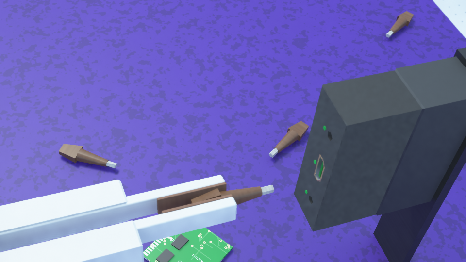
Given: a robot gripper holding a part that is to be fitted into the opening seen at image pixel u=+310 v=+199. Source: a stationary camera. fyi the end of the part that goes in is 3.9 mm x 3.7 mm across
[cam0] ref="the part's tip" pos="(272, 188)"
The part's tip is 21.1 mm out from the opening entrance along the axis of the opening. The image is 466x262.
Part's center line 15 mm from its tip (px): (244, 195)
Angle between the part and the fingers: 0 deg
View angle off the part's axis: 71 deg
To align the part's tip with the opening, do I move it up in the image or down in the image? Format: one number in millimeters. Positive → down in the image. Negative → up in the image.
+10.1
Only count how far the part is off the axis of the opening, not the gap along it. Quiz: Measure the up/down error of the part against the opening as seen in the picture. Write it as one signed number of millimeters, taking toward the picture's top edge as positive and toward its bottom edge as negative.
+10.1 mm
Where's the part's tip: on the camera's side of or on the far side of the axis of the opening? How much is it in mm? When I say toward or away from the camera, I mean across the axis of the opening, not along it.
8.1 mm to the camera's side
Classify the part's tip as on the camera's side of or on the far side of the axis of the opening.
Camera's side
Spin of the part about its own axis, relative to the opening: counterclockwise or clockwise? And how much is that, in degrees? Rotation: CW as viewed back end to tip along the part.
Unclear from this view: probably between 13 deg clockwise and 46 deg counterclockwise. A closer look or another angle would help.
